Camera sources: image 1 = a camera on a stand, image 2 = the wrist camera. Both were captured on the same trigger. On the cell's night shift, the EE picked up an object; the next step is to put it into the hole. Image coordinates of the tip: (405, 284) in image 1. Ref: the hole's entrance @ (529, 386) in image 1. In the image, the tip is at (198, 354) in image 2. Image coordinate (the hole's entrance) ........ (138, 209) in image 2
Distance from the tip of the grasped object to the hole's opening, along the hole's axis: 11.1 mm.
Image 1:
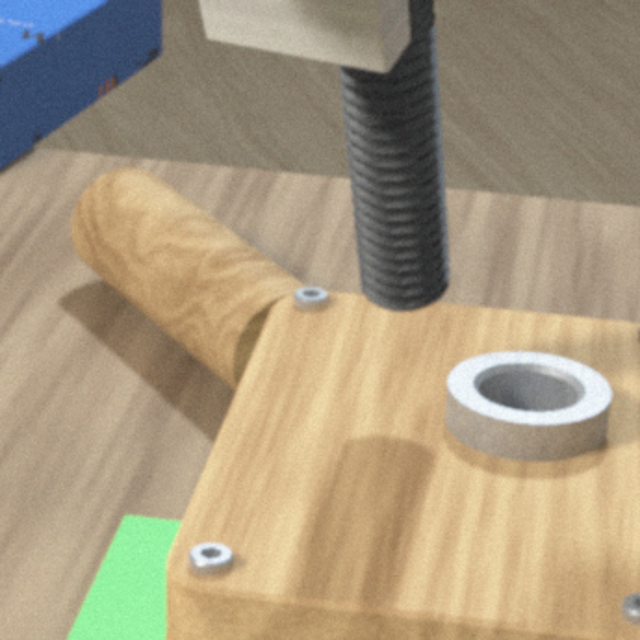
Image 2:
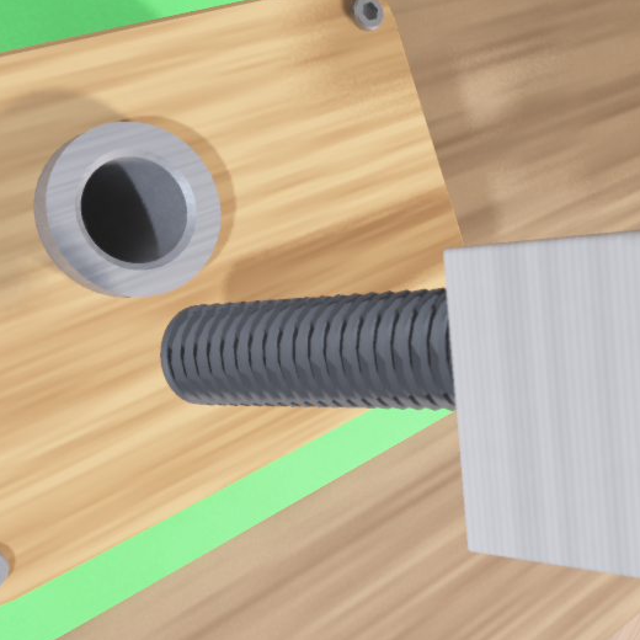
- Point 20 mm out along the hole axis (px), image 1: (544, 244)
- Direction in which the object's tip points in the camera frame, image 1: [0.09, 0.67, 0.74]
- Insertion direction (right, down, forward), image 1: [-0.04, 0.86, 0.51]
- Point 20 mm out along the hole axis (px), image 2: (201, 193)
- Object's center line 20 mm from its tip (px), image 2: (329, 351)
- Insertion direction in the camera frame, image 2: [-0.61, -0.02, 0.79]
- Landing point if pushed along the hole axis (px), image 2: (164, 351)
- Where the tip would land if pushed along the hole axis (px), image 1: (400, 361)

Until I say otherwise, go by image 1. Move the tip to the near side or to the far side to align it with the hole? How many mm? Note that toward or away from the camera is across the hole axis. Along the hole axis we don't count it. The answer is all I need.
5 mm to the near side

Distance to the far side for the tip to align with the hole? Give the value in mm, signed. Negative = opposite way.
-5

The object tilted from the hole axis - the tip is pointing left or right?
Right

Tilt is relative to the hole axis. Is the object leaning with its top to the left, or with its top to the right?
Top to the left

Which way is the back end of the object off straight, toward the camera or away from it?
Toward the camera, by 18°.

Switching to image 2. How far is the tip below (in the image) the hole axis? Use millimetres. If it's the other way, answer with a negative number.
18

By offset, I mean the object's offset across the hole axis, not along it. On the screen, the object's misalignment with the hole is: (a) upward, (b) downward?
(b) downward
